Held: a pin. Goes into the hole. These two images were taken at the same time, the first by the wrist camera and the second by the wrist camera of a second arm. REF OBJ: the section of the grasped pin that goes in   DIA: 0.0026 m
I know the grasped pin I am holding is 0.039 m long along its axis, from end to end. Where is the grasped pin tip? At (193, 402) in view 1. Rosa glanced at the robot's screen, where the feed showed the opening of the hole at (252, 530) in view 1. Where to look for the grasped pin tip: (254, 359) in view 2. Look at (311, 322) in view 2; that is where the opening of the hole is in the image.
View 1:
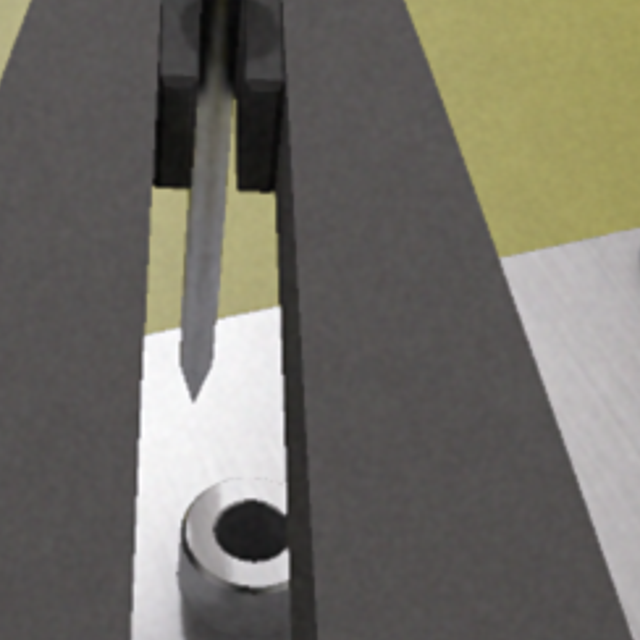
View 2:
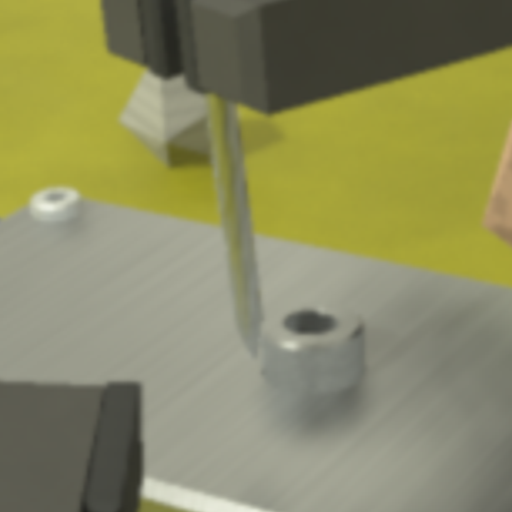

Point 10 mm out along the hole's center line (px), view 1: (263, 432)
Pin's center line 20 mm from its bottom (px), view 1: (208, 180)
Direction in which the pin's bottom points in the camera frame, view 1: [-0.06, 0.82, 0.56]
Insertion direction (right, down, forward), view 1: [-0.06, 0.78, 0.62]
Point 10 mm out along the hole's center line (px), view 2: (307, 222)
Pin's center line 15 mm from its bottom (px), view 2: (234, 204)
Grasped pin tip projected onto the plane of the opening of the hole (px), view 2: (254, 372)
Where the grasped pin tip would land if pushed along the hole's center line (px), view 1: (192, 414)
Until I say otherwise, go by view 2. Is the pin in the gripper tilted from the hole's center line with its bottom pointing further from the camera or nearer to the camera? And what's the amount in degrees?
2 deg further
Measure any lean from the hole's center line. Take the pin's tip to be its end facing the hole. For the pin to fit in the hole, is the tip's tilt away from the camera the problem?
Yes
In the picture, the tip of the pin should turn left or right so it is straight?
left
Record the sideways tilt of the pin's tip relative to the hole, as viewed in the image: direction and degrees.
Right, 3°
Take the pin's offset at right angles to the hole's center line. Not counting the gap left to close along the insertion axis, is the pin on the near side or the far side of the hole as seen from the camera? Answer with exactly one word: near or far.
near
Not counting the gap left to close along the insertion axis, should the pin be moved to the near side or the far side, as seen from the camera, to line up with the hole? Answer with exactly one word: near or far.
far
